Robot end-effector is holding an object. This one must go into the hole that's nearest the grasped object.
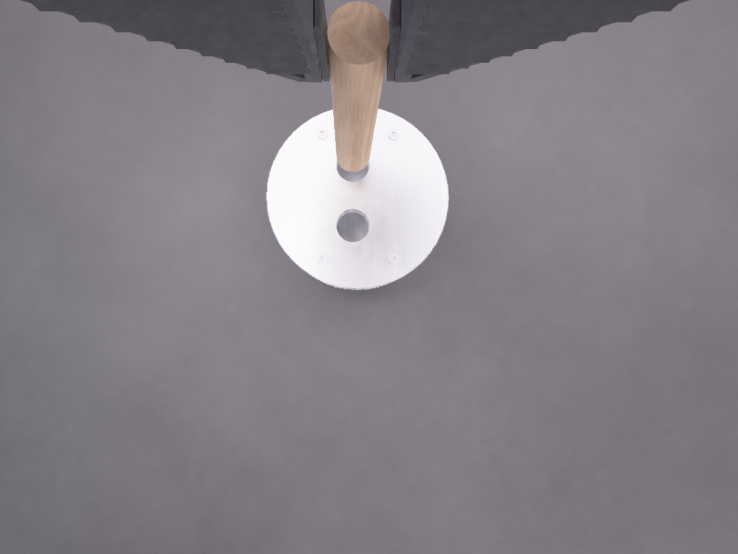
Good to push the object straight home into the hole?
Yes. It's lined up and straight, so slide it straight in.
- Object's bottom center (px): [353, 155]
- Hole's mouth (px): [352, 165]
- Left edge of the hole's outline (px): [336, 164]
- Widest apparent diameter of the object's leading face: 34 px
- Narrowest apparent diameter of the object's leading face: 33 px
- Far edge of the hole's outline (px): [353, 148]
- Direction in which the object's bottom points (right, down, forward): [-0.04, -0.01, 1.00]
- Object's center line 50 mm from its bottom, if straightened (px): [354, 90]
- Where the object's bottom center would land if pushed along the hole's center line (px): [352, 165]
